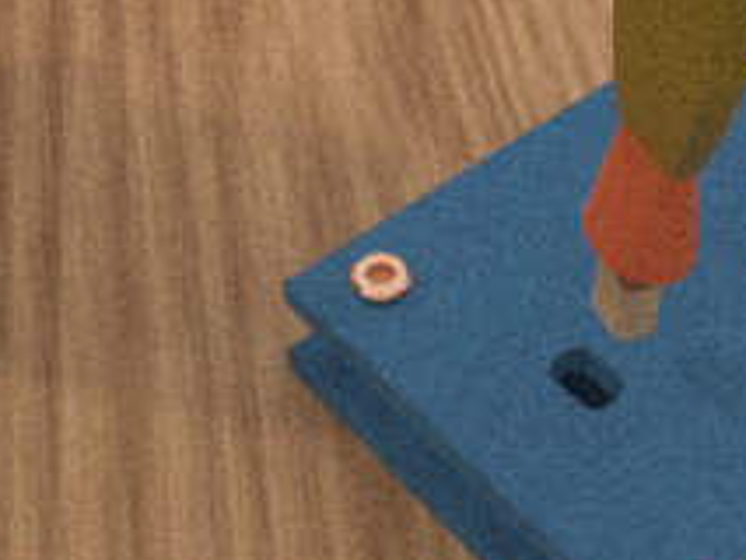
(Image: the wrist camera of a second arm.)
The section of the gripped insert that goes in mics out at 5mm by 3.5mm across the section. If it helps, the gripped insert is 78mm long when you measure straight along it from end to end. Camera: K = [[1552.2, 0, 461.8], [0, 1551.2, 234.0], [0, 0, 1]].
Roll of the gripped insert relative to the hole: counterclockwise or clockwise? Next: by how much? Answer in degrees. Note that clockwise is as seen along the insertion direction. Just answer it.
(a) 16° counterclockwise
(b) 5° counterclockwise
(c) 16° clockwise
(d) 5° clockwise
c
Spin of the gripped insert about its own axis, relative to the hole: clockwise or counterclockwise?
Clockwise
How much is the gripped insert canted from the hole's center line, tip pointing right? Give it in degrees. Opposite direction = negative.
0
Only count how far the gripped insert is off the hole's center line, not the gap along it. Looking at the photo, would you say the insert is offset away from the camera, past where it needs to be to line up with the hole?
Yes
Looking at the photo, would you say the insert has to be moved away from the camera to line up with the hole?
No
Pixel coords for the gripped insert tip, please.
(622, 314)
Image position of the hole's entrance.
(587, 377)
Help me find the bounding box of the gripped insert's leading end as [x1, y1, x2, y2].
[591, 286, 653, 342]
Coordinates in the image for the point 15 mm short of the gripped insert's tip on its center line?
(650, 178)
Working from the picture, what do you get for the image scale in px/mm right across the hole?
13.1
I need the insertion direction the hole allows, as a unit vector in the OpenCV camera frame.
[-0.05, 0.66, 0.75]
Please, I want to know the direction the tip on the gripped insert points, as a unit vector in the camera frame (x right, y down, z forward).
[-0.05, 0.65, 0.76]
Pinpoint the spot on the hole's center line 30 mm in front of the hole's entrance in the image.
(638, 92)
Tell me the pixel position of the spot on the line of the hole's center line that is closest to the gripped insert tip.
(594, 334)
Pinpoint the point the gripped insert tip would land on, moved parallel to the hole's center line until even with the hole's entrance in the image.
(613, 357)
